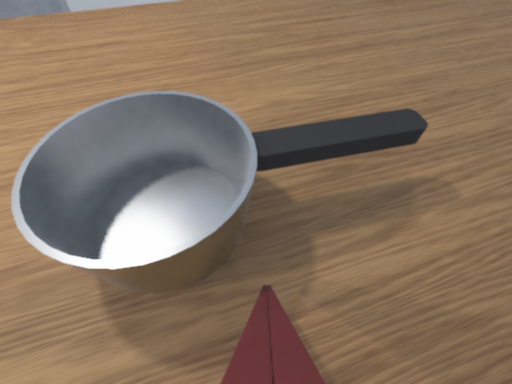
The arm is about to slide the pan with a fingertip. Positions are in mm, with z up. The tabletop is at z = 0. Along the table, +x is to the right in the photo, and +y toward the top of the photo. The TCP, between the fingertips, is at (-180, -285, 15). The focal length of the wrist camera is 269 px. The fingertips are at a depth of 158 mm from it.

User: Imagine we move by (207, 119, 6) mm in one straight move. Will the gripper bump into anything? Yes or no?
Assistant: No

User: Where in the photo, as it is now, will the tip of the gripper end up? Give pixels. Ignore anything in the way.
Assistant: (507, 145)

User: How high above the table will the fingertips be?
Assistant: 21 mm

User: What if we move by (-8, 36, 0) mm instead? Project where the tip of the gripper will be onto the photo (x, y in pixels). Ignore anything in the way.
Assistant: (253, 234)

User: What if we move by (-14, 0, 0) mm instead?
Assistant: (242, 289)

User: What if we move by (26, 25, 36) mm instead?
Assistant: (317, 221)

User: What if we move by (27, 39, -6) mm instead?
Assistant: (304, 235)

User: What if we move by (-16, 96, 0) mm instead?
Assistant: (243, 167)

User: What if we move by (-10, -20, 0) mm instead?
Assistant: (248, 327)
